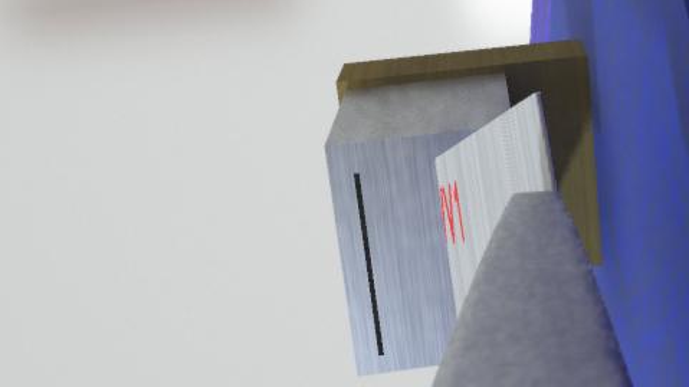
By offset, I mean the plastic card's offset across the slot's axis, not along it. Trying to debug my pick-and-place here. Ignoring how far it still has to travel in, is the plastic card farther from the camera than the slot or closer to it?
Closer

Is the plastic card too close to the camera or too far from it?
Too close

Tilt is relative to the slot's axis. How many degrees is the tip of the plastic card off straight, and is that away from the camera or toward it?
31°, away from the camera

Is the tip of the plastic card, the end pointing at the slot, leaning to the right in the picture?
No

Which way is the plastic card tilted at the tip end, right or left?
Left

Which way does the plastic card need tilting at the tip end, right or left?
Right

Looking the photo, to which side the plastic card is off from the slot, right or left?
Right

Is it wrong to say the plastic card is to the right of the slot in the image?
No
